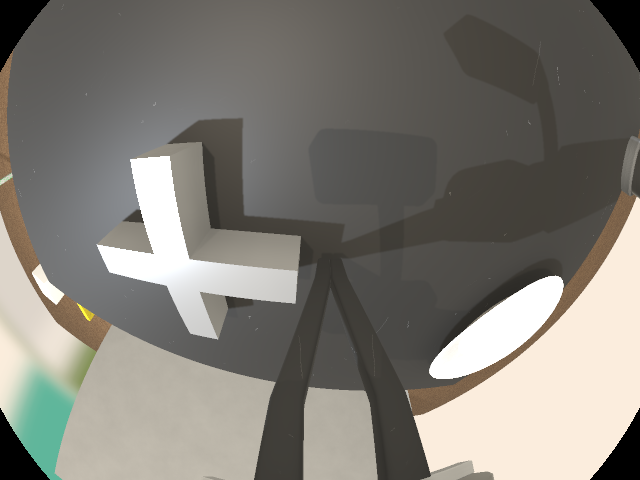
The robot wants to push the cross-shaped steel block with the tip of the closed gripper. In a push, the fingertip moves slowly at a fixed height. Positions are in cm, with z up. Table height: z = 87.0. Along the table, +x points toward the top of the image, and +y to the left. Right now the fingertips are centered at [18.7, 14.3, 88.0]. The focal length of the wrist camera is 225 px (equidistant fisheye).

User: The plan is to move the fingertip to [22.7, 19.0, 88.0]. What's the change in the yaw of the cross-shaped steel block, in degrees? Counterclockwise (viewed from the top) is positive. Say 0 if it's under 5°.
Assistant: 26
